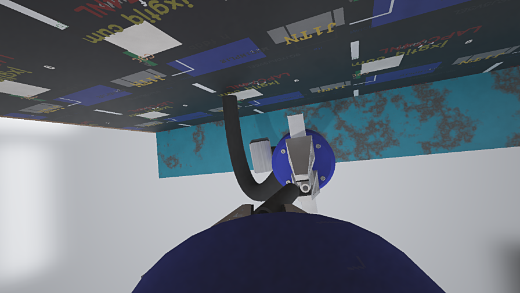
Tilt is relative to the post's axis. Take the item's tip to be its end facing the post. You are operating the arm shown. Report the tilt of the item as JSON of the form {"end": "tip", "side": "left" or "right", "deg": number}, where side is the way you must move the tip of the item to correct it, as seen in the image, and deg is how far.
{"end": "tip", "side": "left", "deg": 11.0}
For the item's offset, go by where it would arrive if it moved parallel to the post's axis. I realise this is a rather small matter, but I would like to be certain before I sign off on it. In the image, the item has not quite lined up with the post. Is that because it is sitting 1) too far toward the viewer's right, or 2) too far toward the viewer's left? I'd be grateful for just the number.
2
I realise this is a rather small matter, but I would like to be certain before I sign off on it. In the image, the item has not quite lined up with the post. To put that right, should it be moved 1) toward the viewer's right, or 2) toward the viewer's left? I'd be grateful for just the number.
1
